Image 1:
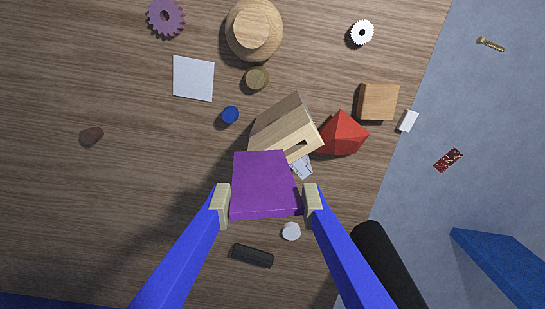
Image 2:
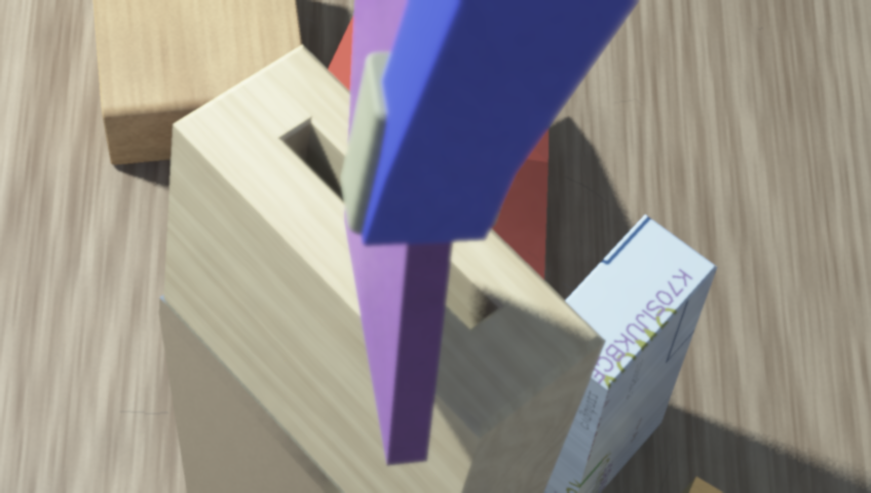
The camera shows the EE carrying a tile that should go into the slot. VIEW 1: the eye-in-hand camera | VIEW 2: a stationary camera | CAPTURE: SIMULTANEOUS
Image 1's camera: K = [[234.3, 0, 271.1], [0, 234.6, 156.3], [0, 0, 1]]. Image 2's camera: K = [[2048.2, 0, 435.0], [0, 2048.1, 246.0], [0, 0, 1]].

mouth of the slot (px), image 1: (285,154)
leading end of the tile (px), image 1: (258,153)
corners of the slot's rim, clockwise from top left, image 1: (264,163), (304,139), (307,144), (268,167)
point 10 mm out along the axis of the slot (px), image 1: (286,159)
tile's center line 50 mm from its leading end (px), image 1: (262,180)
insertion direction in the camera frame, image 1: [-0.02, -0.49, 0.87]
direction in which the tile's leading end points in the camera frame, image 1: [-0.11, -0.43, 0.89]
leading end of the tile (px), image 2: (383,336)
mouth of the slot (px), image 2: (389,220)
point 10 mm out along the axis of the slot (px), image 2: (396,187)
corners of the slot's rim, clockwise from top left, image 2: (282,138), (311,120), (499,306), (471,327)
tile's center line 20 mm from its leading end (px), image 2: (389,260)
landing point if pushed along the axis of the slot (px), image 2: (377,363)
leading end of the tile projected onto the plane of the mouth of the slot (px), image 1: (258,149)

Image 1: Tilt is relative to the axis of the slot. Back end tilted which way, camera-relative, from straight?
Toward the camera.

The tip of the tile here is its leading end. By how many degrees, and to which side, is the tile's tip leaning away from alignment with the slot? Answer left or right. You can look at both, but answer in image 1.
5 degrees, left

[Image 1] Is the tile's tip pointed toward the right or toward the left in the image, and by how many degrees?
Toward the left, 5°

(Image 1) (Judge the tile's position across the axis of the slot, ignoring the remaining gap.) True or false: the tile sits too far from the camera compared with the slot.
False

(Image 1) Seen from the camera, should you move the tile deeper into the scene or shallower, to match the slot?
Deeper

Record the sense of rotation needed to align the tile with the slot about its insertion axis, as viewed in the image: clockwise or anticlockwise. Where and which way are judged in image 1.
anticlockwise

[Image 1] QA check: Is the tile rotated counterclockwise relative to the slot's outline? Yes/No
No

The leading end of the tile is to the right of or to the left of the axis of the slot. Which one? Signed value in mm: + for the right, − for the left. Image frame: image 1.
-27

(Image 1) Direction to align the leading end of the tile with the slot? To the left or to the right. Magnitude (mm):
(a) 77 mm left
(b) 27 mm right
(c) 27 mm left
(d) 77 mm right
b

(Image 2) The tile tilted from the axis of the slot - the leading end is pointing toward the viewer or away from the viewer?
toward

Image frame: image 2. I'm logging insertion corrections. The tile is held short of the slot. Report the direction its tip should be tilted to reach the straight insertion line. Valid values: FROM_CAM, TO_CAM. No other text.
FROM_CAM
